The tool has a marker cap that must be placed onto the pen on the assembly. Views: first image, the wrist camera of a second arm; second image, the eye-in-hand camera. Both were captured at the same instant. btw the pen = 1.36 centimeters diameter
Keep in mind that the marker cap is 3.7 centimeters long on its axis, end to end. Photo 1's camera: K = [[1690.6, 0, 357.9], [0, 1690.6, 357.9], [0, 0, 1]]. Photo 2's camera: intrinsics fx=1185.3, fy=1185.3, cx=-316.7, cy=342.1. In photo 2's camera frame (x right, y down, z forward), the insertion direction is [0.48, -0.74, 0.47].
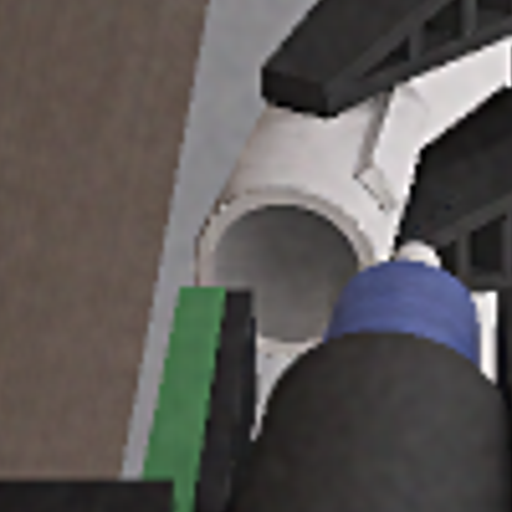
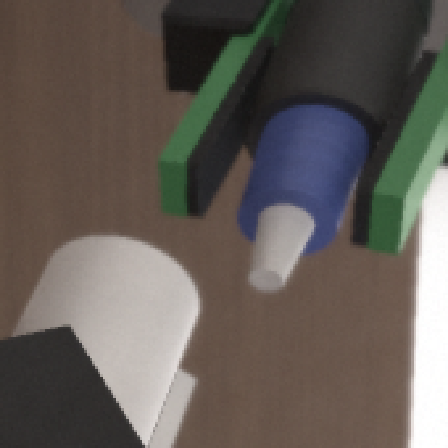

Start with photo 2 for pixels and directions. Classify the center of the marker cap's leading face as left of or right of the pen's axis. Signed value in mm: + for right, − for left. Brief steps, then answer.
Leading end at (120, 291), pen at (265, 280)
Gap along the axis ≈ 13.5 mm
Pushed straight on, it lands at (152, 217)
Its miss has a component of 129.3 px left
Scale that way ≈ 8.32 px/mm
Offset = 129.3 / 8.32 = 15.5 mm
Final answer: -15.5

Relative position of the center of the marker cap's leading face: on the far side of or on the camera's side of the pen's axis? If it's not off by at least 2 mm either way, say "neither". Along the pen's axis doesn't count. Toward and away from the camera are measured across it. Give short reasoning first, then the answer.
Photo 2: leading end at (120, 291), pen at (265, 280)
Photo 1: leading end at (286, 275), pen at (416, 264)
Let g be the gap along the axis, d the offset away from photo 2's camera, and s the offset to the right in photo 2
s ≈ -15.5 mm
In photo 2 it looks 5.9 mm out along the axis: 0.74 g + 0.67 d + 0.04 s = 5.9
In photo 1 it looks -12.3 mm across the axis (right is positive): -0.39 d + 0.92 s = -12.3
Solving: g = 13.4 mm, d = -5.0 mm
Final answer: camera's side
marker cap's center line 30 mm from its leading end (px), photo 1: (329, 163)
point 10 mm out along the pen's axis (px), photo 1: (424, 213)
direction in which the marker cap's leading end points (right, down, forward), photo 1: [-0.12, 0.46, -0.88]
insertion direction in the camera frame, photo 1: [-0.11, 0.52, -0.85]
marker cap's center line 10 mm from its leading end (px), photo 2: (95, 347)
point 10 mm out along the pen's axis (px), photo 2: (245, 337)
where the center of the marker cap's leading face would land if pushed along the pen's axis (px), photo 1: (265, 345)

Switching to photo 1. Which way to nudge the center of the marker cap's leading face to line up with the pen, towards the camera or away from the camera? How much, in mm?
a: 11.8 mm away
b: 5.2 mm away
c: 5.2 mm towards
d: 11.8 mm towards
d

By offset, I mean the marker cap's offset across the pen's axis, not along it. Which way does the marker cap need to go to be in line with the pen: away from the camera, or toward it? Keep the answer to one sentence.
It needs to go toward the camera.
